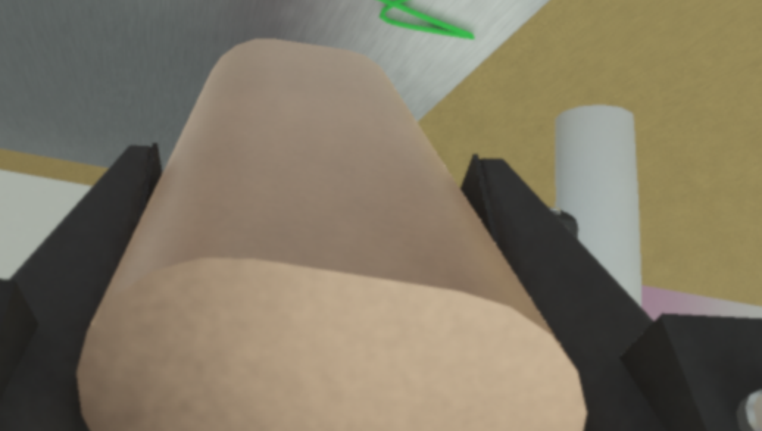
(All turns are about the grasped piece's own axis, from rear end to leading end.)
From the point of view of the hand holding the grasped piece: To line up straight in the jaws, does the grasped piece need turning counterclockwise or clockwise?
counterclockwise

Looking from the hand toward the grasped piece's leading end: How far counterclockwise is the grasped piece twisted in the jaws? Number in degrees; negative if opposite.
-7

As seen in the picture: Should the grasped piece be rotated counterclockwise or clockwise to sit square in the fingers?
counterclockwise

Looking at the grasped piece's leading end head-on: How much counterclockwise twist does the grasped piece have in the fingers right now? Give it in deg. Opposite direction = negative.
7
